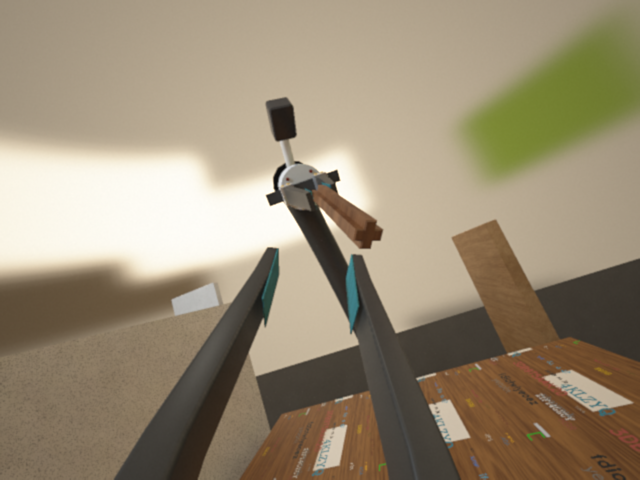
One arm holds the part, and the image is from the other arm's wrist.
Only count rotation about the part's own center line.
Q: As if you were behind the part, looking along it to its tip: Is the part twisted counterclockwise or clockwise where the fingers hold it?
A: Counterclockwise
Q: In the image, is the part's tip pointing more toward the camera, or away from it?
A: Toward
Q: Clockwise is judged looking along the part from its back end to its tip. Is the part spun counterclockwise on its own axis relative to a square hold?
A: Yes
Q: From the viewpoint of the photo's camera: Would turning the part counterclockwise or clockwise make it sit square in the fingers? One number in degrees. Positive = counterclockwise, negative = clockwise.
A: 24
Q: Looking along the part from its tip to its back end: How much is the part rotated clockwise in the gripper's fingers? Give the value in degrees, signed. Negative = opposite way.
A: 24
